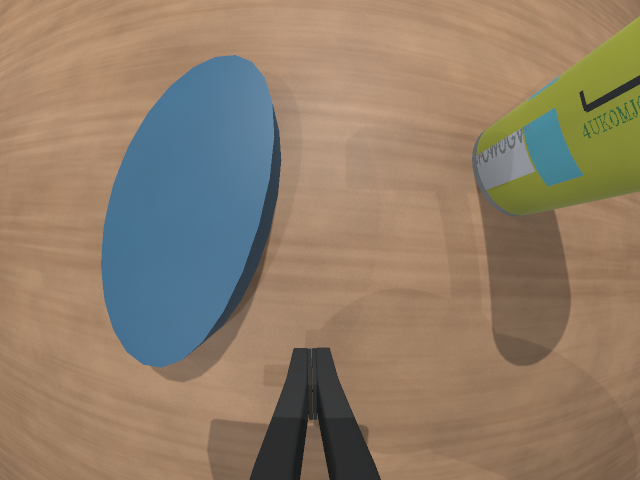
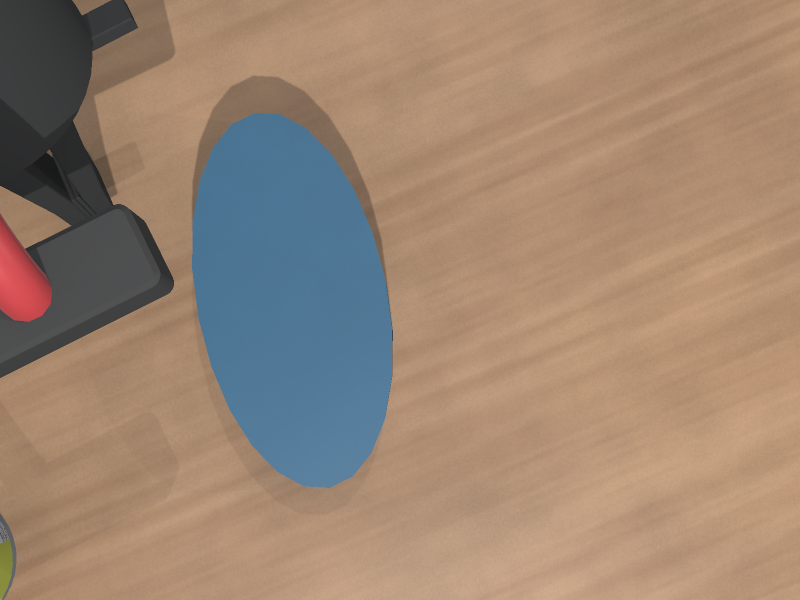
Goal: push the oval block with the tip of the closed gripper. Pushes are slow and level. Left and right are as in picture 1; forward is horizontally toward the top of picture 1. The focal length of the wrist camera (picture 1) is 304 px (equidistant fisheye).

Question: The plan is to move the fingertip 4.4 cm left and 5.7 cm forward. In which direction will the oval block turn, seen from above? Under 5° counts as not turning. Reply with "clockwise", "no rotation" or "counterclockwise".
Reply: no rotation
